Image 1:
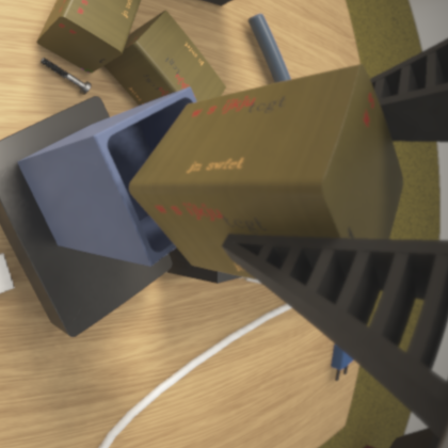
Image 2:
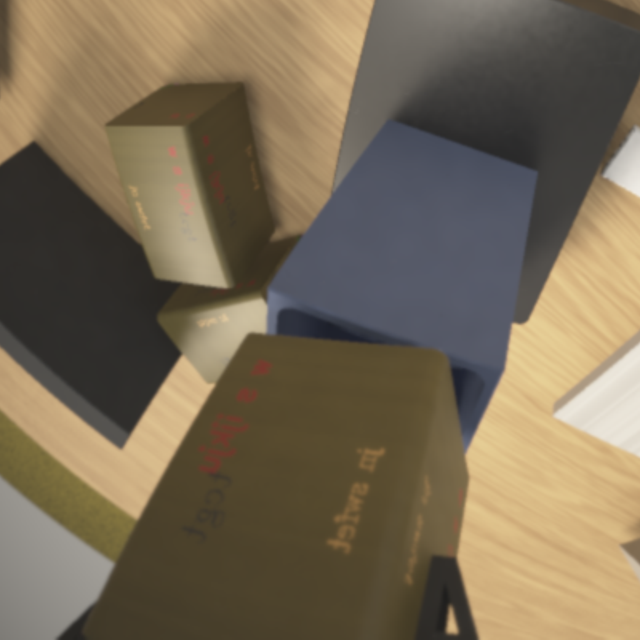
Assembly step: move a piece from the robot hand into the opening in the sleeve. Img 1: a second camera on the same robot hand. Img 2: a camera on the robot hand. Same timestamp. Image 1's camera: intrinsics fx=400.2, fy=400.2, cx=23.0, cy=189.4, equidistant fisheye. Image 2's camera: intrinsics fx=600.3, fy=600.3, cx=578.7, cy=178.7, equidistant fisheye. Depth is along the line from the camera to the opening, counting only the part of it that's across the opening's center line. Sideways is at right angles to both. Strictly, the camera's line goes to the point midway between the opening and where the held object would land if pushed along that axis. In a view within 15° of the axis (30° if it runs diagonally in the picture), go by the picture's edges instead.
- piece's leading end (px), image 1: (194, 184)
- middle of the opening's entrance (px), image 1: (175, 171)
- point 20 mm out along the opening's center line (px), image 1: (222, 165)
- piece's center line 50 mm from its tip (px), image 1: (353, 184)
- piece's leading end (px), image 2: (360, 417)
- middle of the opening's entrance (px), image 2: (366, 405)
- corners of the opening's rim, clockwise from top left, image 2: (277, 301), (489, 375), (442, 482), (272, 424)
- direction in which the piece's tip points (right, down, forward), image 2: [0.00, -0.44, 0.90]
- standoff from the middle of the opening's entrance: 6 mm
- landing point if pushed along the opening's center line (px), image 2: (370, 390)
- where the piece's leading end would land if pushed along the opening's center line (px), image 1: (180, 185)
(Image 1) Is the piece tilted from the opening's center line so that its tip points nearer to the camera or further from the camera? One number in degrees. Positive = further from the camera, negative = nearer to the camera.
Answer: -1
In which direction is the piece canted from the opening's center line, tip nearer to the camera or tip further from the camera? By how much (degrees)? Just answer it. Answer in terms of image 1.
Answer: nearer, 1°
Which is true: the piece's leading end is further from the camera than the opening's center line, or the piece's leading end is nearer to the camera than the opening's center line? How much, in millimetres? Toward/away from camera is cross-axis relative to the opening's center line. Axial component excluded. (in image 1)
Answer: further, 2 mm
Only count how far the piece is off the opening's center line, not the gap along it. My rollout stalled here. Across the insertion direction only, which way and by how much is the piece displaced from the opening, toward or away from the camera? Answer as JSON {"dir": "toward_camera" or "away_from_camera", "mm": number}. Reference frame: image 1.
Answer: {"dir": "away_from_camera", "mm": 2}
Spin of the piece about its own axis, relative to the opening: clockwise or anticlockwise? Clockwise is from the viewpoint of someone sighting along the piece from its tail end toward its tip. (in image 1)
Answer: anticlockwise
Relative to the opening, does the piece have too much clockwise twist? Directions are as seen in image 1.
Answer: No.
